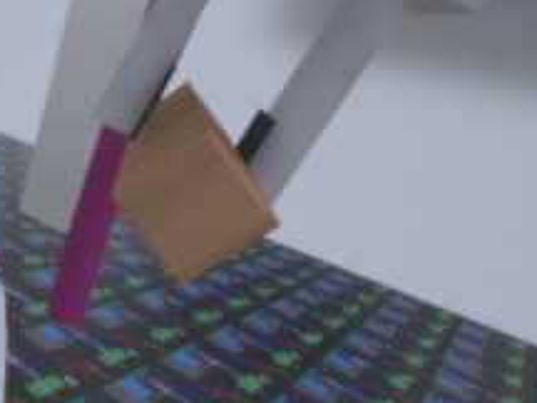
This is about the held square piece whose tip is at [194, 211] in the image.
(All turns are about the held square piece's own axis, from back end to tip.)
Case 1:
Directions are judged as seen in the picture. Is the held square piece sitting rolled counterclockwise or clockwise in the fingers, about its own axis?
clockwise
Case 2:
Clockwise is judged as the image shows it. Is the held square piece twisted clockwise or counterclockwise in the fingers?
clockwise
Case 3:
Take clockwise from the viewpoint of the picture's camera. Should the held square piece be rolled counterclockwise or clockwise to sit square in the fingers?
counterclockwise
